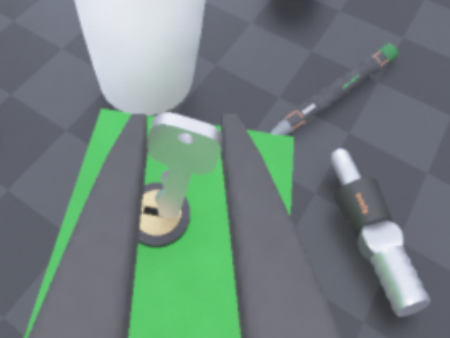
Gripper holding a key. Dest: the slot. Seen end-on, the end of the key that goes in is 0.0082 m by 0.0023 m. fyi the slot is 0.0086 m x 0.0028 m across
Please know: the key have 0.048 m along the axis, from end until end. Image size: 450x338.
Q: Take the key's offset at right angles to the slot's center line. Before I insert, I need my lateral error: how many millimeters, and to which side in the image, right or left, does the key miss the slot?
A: 2 mm, right
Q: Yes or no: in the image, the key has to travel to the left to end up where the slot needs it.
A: Yes
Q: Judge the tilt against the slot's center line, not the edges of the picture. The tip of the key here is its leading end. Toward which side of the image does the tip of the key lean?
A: Left
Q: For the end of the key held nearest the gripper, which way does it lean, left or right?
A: right
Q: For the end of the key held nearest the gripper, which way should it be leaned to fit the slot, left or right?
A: left
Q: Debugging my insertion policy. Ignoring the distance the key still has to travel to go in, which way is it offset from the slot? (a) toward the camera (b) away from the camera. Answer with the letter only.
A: a
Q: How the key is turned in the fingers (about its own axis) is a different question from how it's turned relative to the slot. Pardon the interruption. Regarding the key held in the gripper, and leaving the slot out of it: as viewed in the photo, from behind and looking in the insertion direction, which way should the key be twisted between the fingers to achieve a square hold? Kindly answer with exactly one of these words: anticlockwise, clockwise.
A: anticlockwise
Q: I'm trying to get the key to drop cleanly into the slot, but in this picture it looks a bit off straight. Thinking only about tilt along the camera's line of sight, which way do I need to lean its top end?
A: Away from the camera
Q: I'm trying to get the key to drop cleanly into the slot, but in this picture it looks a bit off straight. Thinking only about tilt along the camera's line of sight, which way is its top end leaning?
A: Toward the camera
